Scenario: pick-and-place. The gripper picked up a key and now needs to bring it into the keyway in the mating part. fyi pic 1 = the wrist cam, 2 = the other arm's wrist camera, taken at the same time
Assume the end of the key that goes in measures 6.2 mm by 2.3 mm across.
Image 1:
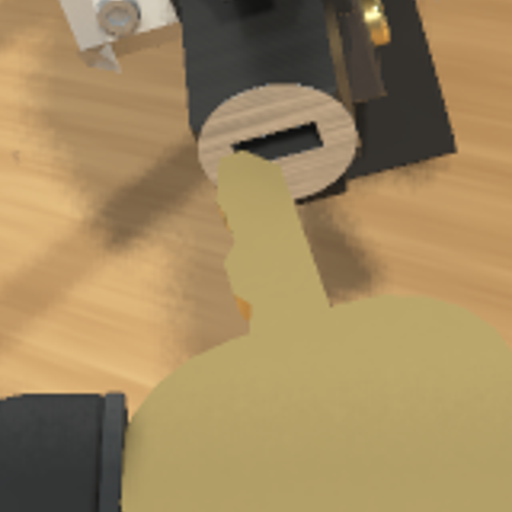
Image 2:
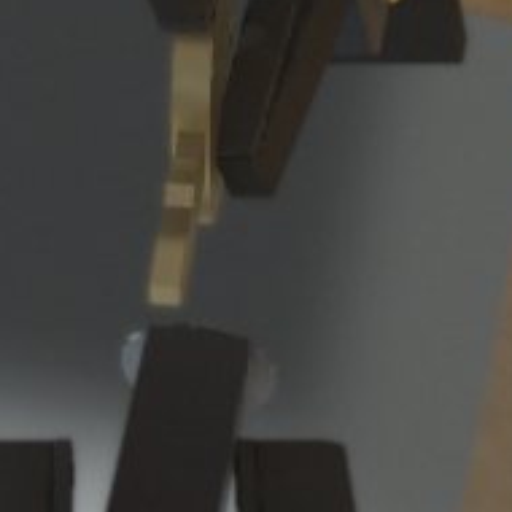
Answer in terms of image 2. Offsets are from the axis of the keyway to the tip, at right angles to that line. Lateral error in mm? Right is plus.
-3.9 mm
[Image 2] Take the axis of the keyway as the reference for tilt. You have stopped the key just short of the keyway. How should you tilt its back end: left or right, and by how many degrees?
Right, 2°
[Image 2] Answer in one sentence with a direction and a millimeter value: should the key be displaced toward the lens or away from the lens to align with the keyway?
It should be displaced 2.3 mm away from the lens.
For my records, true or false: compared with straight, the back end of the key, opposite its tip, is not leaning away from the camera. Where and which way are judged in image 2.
False
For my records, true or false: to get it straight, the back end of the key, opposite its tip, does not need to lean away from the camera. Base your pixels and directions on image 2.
True
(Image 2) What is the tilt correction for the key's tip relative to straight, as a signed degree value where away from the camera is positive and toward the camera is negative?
+9°
